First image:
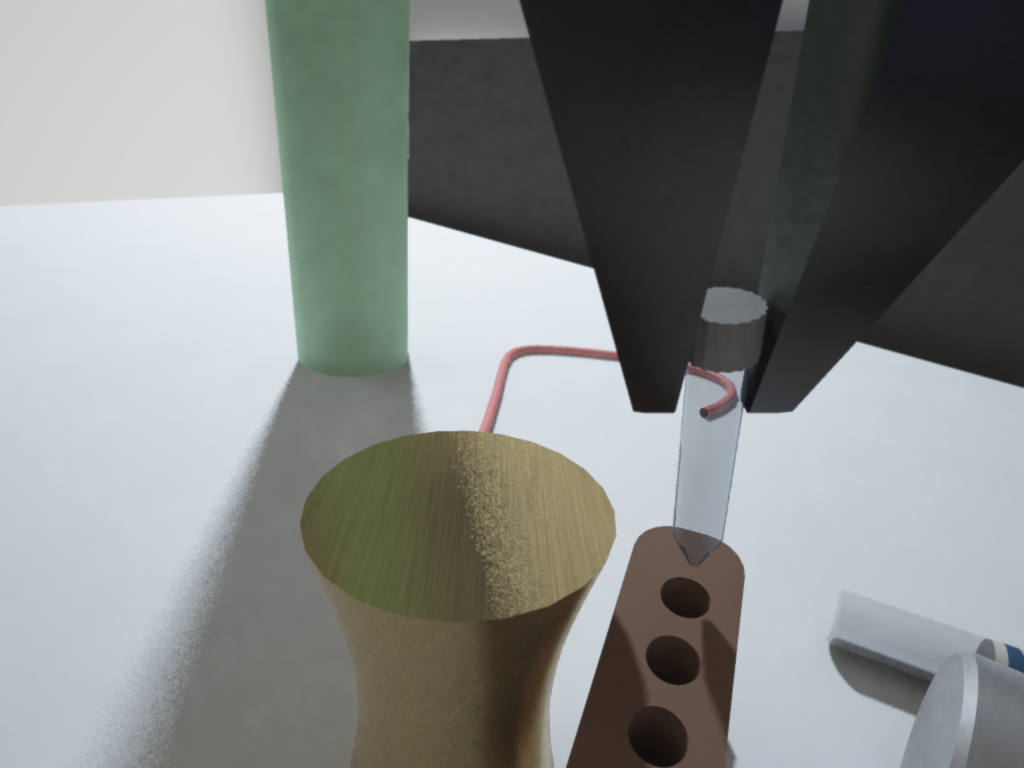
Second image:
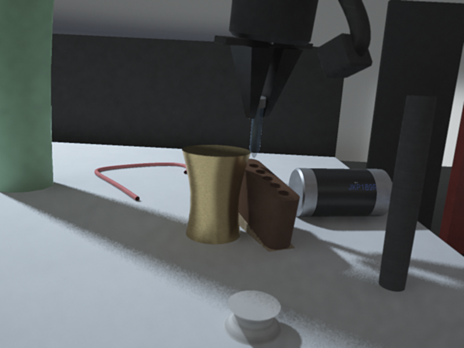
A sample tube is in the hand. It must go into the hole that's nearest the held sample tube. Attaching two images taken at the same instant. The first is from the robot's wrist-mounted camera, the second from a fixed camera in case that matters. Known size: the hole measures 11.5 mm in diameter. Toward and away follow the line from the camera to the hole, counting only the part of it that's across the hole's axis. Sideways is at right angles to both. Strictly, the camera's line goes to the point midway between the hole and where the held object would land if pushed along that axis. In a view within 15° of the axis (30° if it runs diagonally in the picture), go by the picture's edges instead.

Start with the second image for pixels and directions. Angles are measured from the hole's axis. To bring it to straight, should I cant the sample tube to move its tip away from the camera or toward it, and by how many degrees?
Tip toward the camera, 4°
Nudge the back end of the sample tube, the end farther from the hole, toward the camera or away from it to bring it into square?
Away from it
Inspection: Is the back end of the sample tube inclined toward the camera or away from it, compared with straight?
The back end is inclined 4° toward the camera.
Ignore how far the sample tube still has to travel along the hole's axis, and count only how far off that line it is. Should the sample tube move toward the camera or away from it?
toward
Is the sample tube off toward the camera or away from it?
away
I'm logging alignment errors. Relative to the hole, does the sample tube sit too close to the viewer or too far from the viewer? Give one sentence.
It sits too far from the viewer.
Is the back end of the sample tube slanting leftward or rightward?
It slants leftward.
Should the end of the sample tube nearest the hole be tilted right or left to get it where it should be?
left
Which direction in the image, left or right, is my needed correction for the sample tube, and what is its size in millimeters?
Right, 1.6 mm
